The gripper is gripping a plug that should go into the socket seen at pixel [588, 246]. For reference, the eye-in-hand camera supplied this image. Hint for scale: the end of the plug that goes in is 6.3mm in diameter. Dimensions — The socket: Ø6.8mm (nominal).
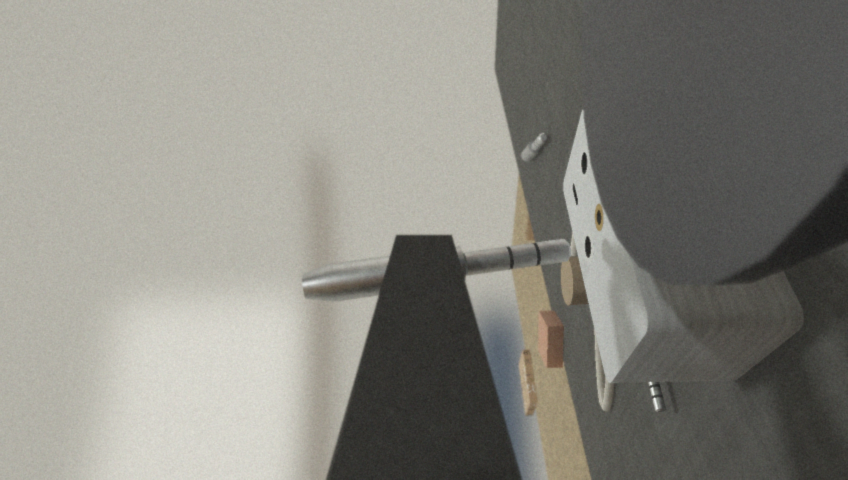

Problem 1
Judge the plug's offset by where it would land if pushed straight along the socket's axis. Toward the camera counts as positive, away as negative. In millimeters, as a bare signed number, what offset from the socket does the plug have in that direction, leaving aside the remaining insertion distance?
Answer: 14

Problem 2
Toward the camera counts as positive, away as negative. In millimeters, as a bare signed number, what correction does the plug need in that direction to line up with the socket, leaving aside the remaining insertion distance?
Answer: -14

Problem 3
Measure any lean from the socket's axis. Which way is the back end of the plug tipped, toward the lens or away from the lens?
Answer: Toward the lens

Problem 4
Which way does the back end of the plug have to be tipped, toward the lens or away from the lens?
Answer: Away from the lens

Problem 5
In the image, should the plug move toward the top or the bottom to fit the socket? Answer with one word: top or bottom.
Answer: top

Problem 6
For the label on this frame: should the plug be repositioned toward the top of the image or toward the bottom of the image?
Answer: Top

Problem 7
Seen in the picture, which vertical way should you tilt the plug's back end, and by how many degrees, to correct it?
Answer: Up, 5.9°
